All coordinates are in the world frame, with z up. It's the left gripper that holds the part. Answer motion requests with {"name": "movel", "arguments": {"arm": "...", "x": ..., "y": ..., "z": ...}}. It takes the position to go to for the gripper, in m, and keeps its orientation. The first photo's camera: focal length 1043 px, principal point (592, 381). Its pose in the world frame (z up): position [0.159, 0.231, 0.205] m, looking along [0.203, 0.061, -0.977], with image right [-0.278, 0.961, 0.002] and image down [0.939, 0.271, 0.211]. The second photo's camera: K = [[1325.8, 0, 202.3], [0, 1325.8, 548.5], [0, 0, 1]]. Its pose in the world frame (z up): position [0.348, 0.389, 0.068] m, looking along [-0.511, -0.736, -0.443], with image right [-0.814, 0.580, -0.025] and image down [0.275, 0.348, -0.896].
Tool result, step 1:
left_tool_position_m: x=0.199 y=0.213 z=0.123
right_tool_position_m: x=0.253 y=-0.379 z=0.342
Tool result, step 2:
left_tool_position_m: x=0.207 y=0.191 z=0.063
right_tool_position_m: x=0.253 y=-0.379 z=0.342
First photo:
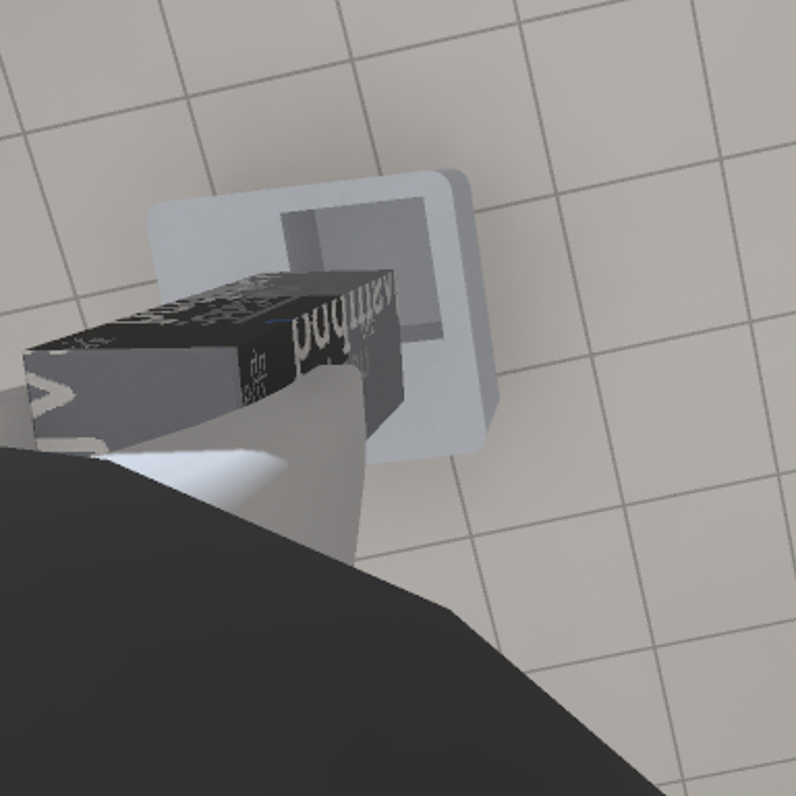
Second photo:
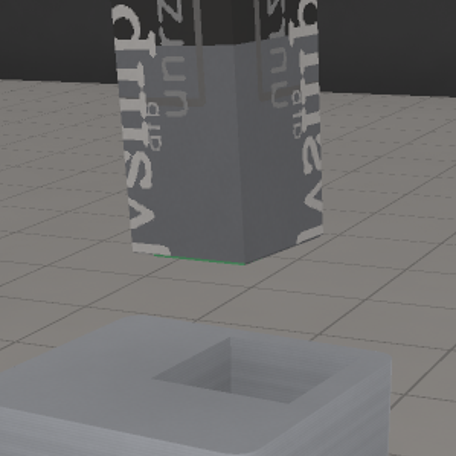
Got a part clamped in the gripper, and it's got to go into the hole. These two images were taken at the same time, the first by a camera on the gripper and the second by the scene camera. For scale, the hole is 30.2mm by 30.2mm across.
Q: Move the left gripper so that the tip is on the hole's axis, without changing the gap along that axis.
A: {"name": "movel", "arguments": {"arm": "left", "x": 0.199, "y": 0.189, "z": 0.063}}

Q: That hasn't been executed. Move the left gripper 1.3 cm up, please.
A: {"name": "movel", "arguments": {"arm": "left", "x": 0.207, "y": 0.191, "z": 0.076}}
